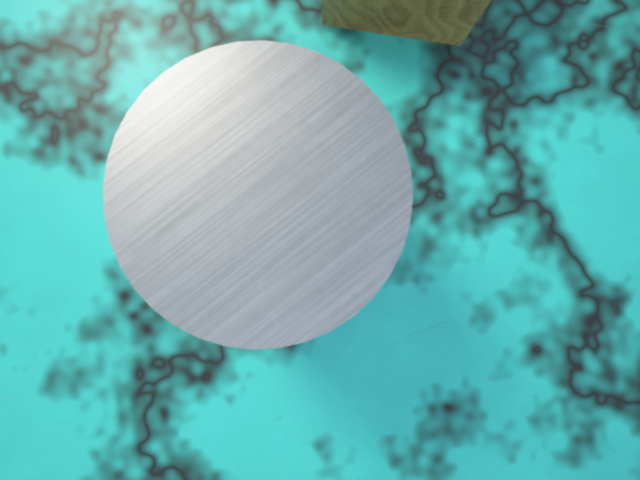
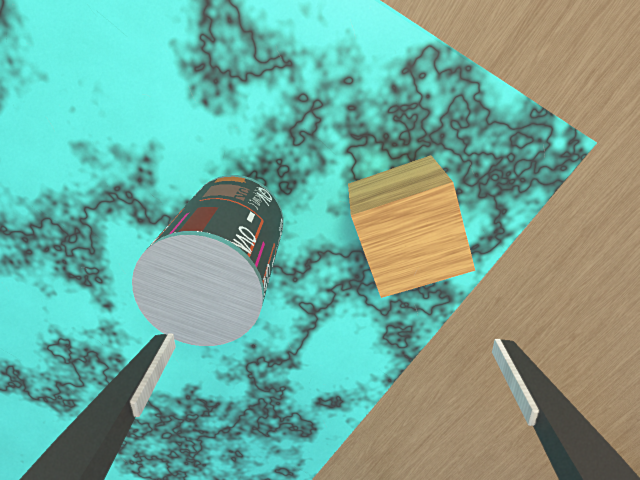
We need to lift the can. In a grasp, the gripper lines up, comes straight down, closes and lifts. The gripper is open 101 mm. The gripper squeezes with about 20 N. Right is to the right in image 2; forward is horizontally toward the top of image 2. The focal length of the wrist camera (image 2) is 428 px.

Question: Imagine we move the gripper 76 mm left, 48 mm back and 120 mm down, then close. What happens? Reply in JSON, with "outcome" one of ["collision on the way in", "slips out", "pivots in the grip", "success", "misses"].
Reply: {"outcome": "success"}

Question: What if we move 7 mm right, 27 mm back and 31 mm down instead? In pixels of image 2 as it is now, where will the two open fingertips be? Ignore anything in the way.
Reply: (226, 345) and (472, 349)

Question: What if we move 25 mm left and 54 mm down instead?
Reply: (160, 260) and (393, 262)
